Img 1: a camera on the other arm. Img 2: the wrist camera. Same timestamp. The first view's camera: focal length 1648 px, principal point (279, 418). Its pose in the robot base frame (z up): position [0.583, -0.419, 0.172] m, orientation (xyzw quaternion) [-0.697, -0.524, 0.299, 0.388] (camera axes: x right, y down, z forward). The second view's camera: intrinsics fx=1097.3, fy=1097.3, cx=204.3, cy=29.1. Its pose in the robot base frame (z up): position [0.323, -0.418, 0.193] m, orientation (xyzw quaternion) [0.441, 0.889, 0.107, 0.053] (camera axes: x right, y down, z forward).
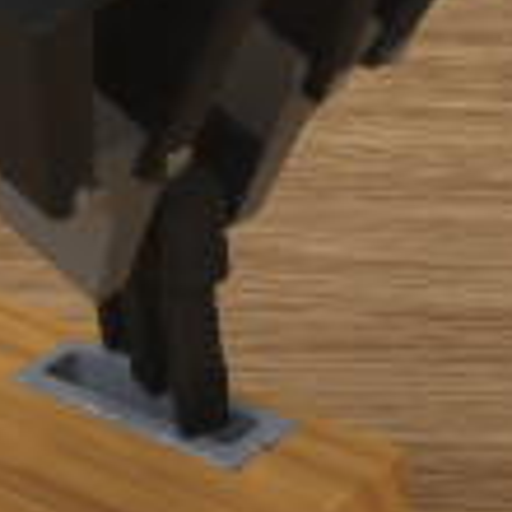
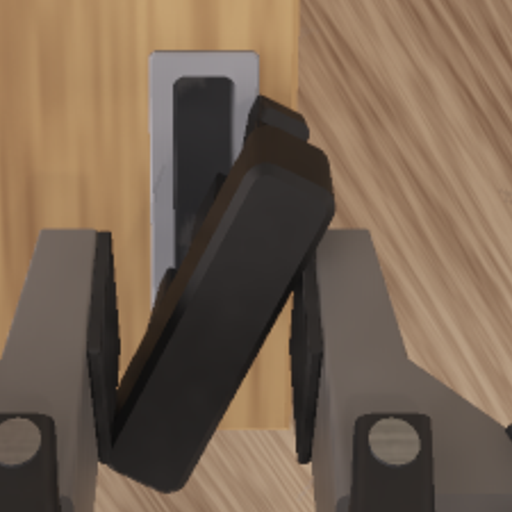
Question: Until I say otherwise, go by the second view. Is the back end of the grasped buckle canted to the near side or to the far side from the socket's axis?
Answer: near side
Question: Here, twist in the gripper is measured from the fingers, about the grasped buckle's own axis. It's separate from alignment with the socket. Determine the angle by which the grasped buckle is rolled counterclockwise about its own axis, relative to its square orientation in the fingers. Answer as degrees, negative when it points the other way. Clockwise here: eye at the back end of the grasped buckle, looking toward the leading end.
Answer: -26
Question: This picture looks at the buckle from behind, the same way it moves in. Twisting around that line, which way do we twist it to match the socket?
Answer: Counterclockwise.
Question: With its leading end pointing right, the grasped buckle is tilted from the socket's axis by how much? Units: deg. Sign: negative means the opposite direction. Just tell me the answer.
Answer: 4
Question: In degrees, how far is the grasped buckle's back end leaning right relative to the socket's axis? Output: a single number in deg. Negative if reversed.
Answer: -4
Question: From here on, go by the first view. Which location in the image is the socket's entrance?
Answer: (148, 395)
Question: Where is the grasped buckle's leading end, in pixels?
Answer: (163, 382)
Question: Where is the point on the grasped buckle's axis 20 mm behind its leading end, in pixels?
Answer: (148, 266)
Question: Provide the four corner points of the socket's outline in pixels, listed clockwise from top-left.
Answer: (37, 370), (76, 348), (266, 421), (229, 447)
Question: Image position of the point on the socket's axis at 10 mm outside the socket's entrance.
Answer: (145, 337)
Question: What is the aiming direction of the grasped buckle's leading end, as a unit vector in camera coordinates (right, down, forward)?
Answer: [0.07, 0.83, 0.55]
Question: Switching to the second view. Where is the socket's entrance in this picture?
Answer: (204, 203)
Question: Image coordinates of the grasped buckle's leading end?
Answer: (230, 203)
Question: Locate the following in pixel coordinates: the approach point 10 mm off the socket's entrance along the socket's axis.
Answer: (204, 232)
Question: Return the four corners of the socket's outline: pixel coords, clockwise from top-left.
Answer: (172, 76), (235, 76), (234, 323), (174, 323)
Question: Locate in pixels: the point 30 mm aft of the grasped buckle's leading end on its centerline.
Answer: (219, 297)
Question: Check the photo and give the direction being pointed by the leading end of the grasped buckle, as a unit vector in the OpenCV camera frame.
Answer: [0.07, -0.21, 0.98]
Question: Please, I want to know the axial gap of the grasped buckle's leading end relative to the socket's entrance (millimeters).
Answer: 0.4 mm
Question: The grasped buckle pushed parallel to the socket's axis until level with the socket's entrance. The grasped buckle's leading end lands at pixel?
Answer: (230, 201)
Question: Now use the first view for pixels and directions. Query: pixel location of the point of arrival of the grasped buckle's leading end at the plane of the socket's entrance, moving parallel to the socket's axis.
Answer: (163, 385)
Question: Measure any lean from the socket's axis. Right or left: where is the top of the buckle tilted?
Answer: left
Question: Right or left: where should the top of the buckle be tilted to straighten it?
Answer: right
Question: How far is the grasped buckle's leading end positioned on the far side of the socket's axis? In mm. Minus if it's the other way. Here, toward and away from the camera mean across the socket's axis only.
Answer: 2.9
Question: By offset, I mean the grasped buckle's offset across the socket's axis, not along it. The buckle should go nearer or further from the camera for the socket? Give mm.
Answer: Nearer, 2.9 mm.
